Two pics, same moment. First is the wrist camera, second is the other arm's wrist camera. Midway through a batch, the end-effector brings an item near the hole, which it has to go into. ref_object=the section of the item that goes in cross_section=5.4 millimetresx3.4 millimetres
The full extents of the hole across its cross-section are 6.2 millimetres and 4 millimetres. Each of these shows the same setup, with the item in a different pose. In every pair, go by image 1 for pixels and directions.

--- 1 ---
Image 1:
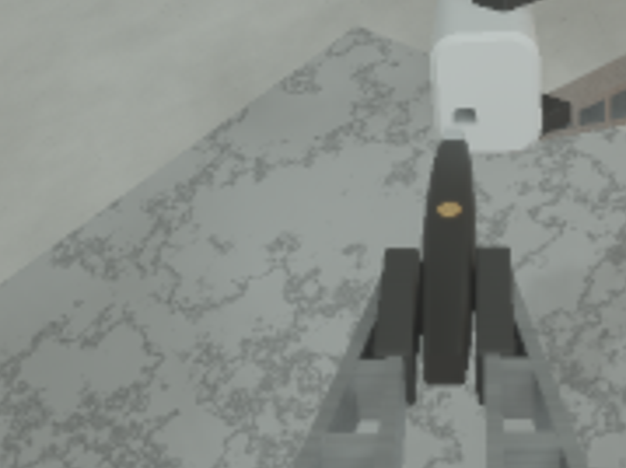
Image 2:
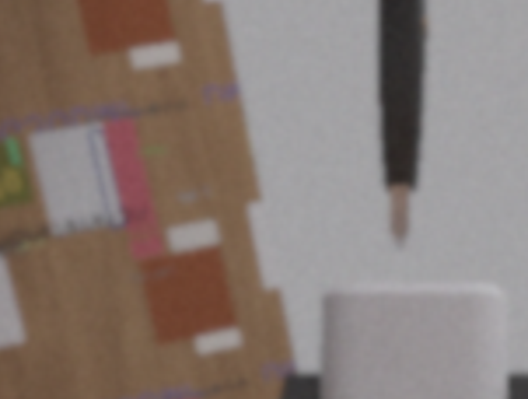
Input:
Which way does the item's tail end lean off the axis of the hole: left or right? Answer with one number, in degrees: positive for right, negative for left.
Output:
0

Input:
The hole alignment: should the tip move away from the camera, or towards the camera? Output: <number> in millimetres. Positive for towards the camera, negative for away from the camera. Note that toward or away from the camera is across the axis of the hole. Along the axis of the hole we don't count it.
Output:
-1.0
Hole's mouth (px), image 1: (464, 116)

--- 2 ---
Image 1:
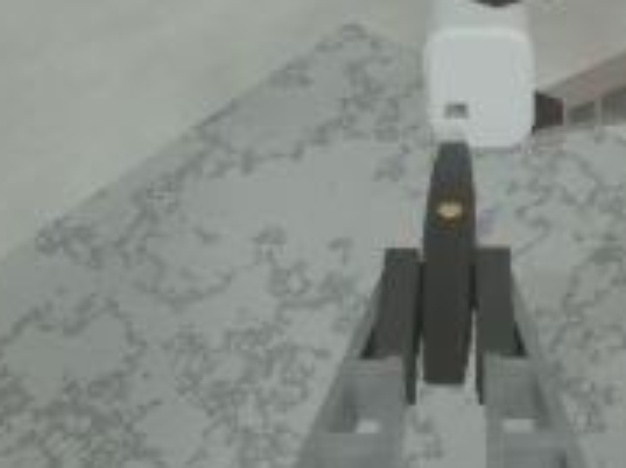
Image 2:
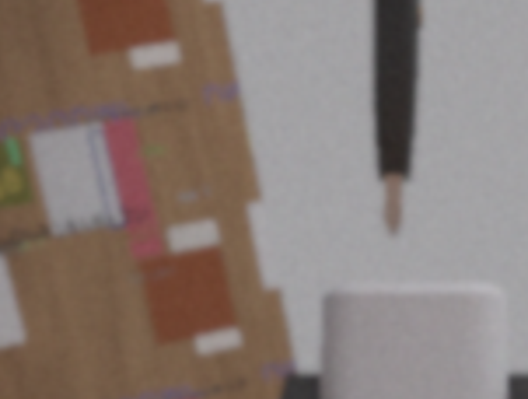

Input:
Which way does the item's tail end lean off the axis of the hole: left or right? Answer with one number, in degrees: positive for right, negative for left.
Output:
0

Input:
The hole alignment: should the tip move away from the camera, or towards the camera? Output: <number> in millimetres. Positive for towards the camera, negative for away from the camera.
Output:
0.0
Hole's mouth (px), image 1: (456, 110)
